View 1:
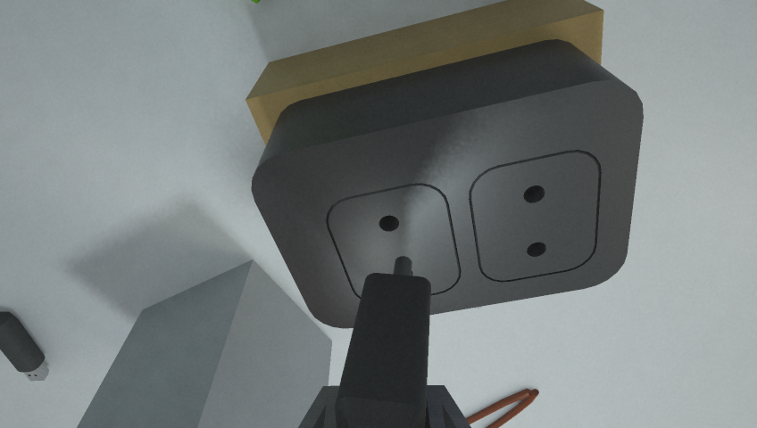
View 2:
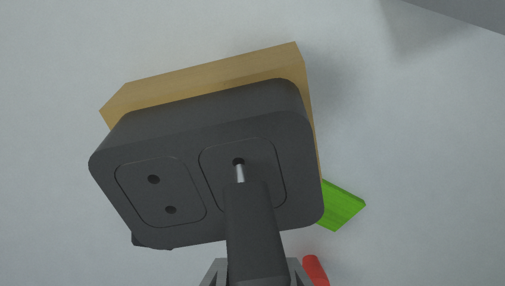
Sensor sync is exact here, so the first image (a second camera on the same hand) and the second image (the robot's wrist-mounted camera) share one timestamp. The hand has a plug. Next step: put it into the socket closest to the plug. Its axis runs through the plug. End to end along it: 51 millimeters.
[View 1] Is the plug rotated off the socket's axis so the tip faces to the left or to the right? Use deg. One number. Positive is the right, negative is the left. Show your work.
Tip at (402,290)
30 mm back along its center line: (390,385)
If it were straight, that would be at (410,393)
The difference has a component of 19.1 px to the left
At about 4.76 px/mm, that's 19.1 / 4.76 = 4.0 mm
Its rear end leans asin(4.0 / 30) = 8° that way, so its tip points to the right
=> 8
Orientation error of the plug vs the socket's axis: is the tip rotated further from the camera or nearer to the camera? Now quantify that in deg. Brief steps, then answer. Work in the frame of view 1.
Tip at (402,290)
30 mm back along its center line: (390,385)
If it were straight, that would be at (410,393)
The difference has a component of 7.2 px nearer to the camera
At about 2.72 px/mm, that's 7.2 / 2.72 = 2.6 mm
Its rear end leans asin(2.6 / 30) = 5° that way, so its tip points further from the camera
=> 5 deg further
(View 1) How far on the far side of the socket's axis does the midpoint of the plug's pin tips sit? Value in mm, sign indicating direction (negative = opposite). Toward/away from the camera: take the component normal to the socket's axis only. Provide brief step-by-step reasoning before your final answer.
View 1: tip at (402,290), socket at (396,249)
View 2: tip at (240,185), socket at (244,179)
Let g be the gap along the axis, d the offset away from view 1's camera, and s the offset to the right in view 1
s ≈ 0.8 mm
In view 1 it looks 10.7 mm out along the axis: 0.65 g + 0.76 d = 10.7
In view 2 it looks 2.2 mm out along the axis: 0.65 g - 0.75 d + 0.09 s = 2.2
Solving: g = 9.8 mm, d = 5.7 mm
=> 5.7
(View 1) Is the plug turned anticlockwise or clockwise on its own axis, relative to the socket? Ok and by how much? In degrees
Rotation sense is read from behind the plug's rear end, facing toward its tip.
13 deg clockwise
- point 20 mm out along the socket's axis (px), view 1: (400,304)
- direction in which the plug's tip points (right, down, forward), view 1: [0.13, -0.52, 0.84]
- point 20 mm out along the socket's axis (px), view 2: (243,215)
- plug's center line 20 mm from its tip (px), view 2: (246,228)
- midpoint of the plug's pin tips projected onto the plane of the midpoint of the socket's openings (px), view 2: (241,169)
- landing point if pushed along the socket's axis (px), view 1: (400,264)
